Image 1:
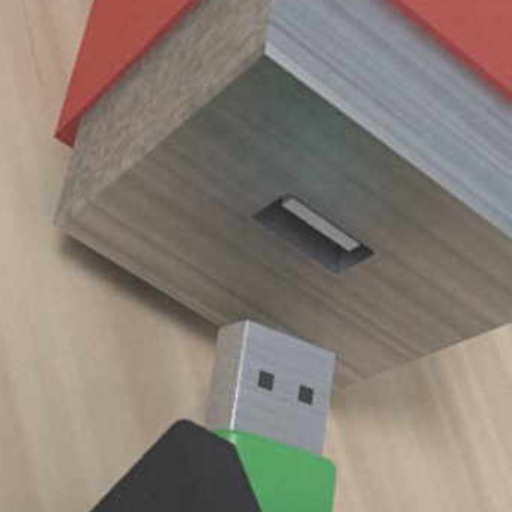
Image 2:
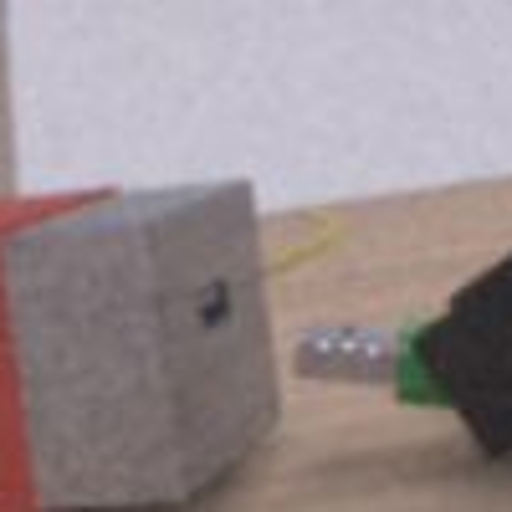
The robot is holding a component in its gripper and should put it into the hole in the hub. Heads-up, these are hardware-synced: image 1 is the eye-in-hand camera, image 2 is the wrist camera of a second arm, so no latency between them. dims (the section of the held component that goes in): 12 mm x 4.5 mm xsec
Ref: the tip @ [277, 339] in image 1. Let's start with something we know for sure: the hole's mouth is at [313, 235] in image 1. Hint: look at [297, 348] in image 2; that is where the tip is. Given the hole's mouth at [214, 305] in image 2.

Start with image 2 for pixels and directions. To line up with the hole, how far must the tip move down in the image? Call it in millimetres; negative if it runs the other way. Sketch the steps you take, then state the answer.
Tip at [297, 348], hole at [214, 305]
Gap along the axis ≈ 8.6 mm
Pushed straight in, it lands at [228, 354]
Its miss has a component of 50.2 px down in the image
Scale that way ≈ 8.41 px/mm
Offset = 50.2 / 8.41 = 6.0 mm
=> -6.0
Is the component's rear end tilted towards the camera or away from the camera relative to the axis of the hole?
away
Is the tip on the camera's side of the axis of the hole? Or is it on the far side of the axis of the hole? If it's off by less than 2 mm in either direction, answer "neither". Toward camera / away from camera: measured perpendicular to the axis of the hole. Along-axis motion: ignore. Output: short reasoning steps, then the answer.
Image 2: tip at [297, 348], hole at [214, 305]
Image 1: tip at [277, 339], hole at [313, 235]
Let g be the gap along the axis, d the offset away from image 2's camera, and s the offset downward in image 2
s ≈ 6.0 mm
In image 2 it looks 9.3 mm out along the axis: 0.96 g + 0.28 d = 9.3
In image 1 it looks -2.5 mm across the axis (right is positive): 0.59 d - 0.81 s = -2.5
Solving: g = 8.5 mm, d = 4.0 mm
=> far side
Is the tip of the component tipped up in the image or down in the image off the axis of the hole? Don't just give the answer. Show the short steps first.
Tip at [297, 348]
10 mm back along its center line: [382, 357]
If it were straight, that would be at [380, 341]
The difference has a component of 16.3 px down in the image
At about 8.48 px/mm, that's 16.3 / 8.48 = 1.9 mm
Its rear end leans asin(1.9 / 10) = 11° that way, so its tip points up in the image
=> up
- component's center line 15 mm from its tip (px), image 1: [257, 476]
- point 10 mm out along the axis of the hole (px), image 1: [306, 312]
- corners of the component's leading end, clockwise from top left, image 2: [302, 320], [299, 356], [292, 377], [296, 340]
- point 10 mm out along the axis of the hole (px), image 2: [296, 297]
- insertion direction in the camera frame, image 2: [-0.95, 0.08, 0.29]
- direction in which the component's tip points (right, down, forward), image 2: [-0.99, -0.10, 0.08]
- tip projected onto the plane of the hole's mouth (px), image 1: [284, 276]
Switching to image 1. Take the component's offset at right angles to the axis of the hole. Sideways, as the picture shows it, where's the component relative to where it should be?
Too far left
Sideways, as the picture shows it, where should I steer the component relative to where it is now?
Further right
